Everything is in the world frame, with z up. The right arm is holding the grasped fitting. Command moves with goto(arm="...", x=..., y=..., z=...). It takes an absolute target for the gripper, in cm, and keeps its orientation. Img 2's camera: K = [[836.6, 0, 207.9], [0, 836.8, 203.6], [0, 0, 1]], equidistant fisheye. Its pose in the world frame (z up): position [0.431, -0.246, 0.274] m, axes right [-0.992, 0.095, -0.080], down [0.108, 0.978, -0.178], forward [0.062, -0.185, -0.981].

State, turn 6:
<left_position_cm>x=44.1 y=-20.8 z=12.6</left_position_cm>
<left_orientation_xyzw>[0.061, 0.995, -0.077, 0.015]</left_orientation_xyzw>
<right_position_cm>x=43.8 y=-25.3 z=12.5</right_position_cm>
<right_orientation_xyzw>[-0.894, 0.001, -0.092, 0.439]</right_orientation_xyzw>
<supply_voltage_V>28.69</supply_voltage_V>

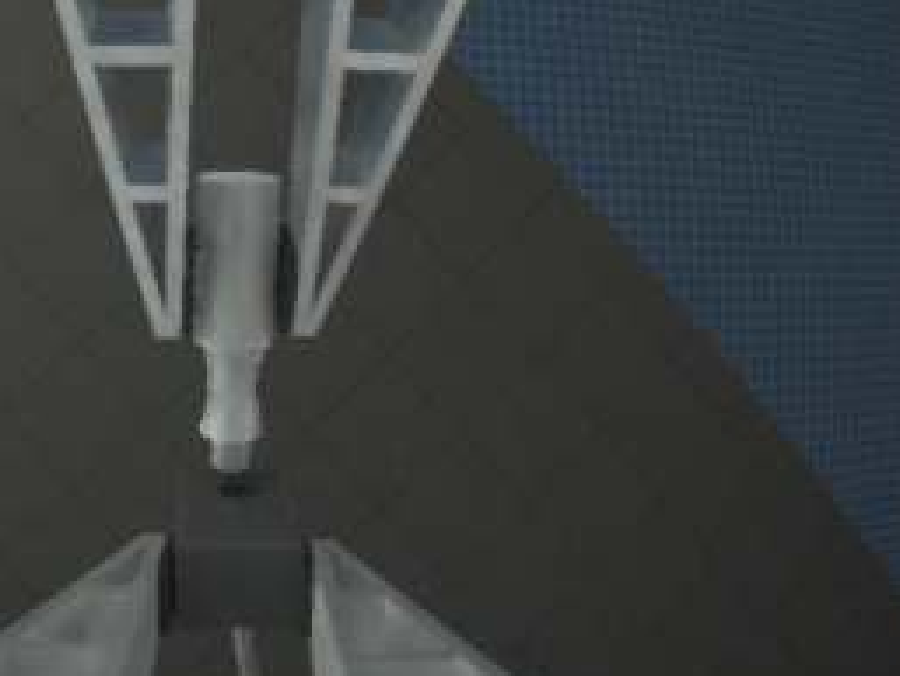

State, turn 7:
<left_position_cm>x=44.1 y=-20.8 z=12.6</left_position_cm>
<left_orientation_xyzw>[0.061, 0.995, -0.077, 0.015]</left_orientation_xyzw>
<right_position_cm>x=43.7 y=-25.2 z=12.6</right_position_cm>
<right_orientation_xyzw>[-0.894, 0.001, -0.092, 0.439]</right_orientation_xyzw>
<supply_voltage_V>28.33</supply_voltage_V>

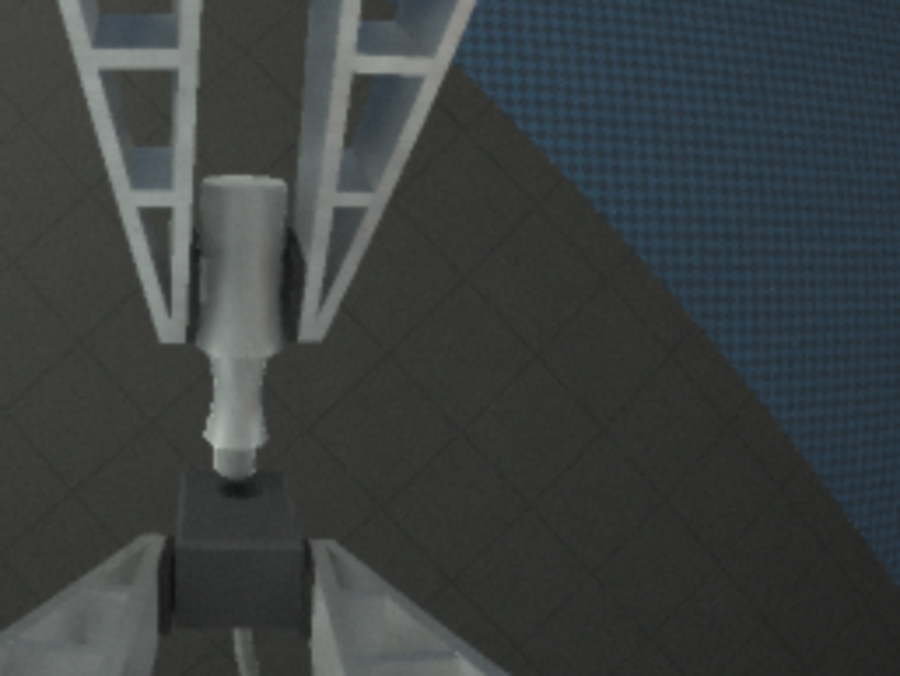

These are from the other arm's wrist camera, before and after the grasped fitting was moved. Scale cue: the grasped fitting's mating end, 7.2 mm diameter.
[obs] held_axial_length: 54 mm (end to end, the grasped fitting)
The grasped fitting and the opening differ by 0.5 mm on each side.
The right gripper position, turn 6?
x=43.8 y=-25.3 z=12.5

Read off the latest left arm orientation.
[0.061, 0.995, -0.077, 0.015]
